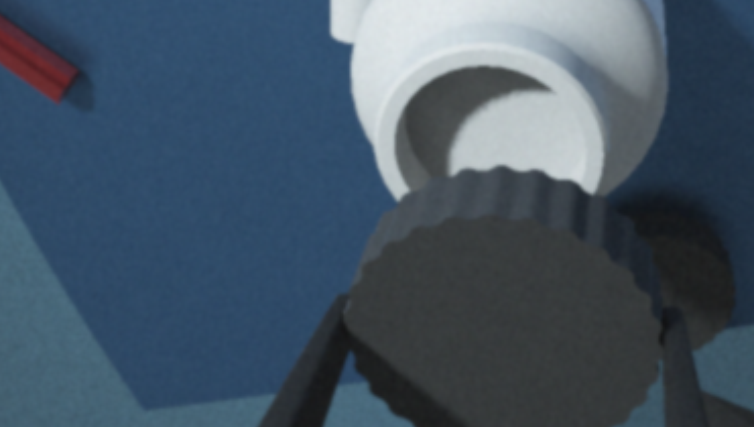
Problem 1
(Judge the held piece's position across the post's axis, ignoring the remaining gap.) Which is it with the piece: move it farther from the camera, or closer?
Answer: Move it closer to the camera, 7.6 mm.
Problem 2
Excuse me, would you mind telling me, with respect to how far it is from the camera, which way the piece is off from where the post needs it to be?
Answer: Too far from the camera
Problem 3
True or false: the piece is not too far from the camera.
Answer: False
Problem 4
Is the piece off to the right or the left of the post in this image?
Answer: The right
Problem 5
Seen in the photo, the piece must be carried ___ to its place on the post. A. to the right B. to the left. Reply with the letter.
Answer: B
